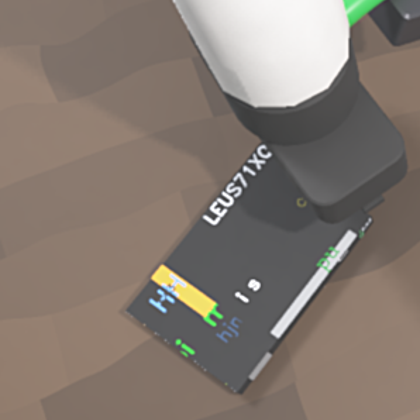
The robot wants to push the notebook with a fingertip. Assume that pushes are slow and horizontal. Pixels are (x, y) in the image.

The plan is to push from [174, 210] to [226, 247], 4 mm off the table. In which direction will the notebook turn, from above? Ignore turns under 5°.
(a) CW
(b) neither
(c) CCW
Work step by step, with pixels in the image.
In the image, it goes mostly right.
The center of mass is at [251, 265].
The push's line passes through the center of mass.
Pushing right, through the center of mass, slides it with almost no turn.
Answer: b
